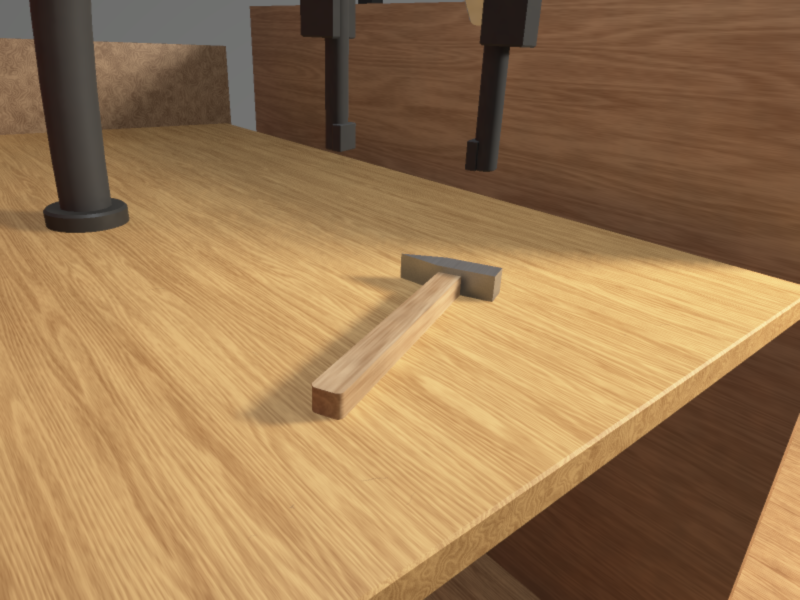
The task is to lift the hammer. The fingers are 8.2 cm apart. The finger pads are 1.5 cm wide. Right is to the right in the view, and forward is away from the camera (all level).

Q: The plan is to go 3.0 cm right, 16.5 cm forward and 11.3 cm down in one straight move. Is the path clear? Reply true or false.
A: true
